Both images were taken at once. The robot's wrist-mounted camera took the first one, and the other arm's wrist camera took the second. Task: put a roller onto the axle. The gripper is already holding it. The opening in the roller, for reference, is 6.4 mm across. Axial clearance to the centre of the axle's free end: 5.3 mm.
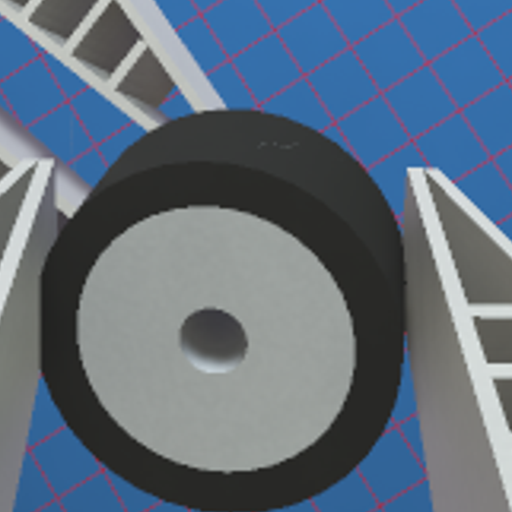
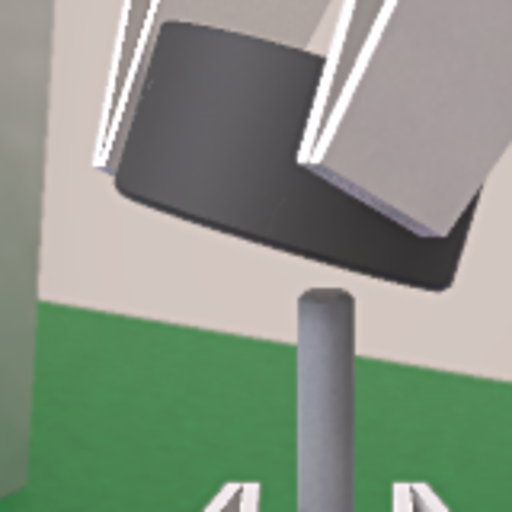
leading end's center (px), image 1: [241, 263]
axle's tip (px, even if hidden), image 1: [232, 299]
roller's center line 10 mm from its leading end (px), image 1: [225, 307]
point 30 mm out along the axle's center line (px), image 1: [205, 354]
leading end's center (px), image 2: [281, 241]
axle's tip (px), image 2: [326, 291]
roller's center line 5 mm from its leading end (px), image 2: [296, 193]
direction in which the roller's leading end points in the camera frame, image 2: [-0.29, 0.96, 0.02]
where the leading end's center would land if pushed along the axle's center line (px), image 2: [281, 294]
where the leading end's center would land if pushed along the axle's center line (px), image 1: [245, 257]
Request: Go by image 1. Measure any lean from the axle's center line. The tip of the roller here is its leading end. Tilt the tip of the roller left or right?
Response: Left
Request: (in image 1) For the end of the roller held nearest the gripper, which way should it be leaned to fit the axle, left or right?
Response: right
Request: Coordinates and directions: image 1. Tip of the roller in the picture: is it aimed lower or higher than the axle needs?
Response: higher
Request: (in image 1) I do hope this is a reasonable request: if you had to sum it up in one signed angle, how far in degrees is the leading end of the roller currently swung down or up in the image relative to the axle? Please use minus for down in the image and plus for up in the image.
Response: +17°
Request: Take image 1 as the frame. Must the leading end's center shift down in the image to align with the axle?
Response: yes
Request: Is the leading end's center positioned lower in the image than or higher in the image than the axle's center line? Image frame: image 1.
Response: higher
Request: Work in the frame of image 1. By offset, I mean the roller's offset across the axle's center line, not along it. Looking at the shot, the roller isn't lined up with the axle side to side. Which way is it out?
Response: Right
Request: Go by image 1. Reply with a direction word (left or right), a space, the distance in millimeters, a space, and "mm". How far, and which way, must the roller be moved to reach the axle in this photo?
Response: left 1.4 mm
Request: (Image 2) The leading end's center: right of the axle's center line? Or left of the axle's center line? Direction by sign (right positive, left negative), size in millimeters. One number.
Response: -4.5
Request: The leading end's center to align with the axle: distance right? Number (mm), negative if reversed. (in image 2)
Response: 4.5
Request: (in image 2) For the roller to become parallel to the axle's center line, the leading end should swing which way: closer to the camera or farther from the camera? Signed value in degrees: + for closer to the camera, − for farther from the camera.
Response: -6
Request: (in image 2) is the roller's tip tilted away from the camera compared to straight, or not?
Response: no
